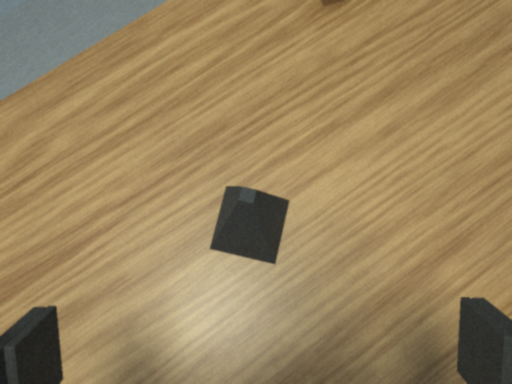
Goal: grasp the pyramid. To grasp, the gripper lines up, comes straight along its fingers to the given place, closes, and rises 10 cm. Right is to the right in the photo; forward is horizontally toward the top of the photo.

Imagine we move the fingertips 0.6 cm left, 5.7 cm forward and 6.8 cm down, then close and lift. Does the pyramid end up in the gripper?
Yes.

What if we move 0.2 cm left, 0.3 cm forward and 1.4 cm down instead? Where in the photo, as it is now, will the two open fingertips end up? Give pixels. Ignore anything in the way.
(73, 329) and (430, 321)

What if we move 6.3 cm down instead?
(124, 337) and (393, 331)
